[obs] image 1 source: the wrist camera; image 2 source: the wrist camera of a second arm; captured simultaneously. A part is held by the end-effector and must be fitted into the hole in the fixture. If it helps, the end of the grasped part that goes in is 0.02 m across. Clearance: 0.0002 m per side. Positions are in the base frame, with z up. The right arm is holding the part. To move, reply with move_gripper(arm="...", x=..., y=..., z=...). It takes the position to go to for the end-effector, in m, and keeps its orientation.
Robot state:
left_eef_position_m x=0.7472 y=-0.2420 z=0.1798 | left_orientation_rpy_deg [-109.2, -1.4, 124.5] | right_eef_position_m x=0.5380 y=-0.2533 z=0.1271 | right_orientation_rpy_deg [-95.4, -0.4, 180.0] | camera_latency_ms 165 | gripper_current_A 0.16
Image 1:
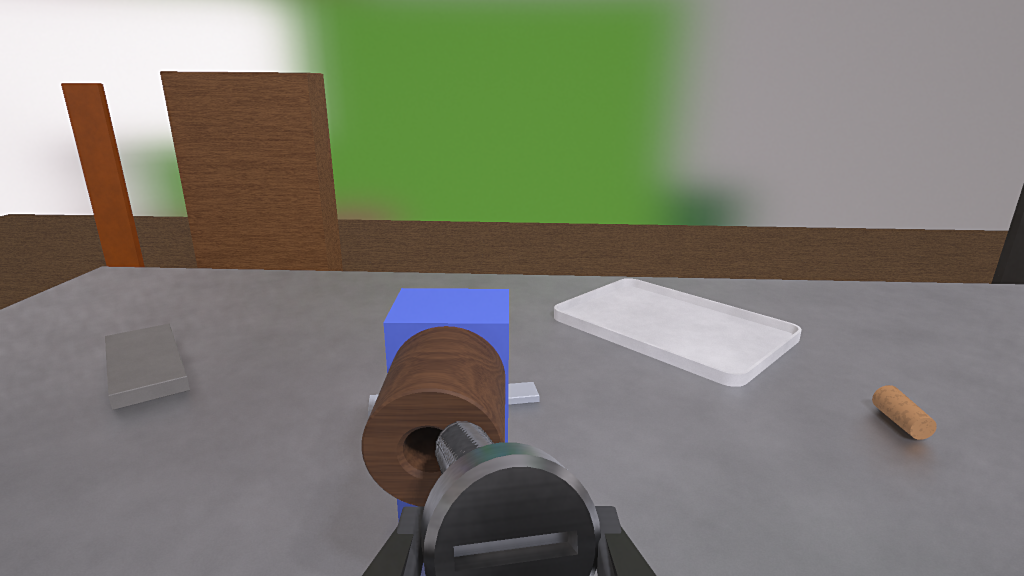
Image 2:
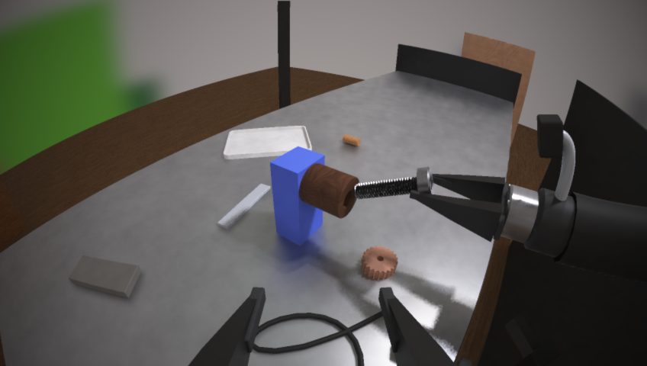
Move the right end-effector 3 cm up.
move_gripper(arm="right", x=0.5380, y=-0.2533, z=0.1571)
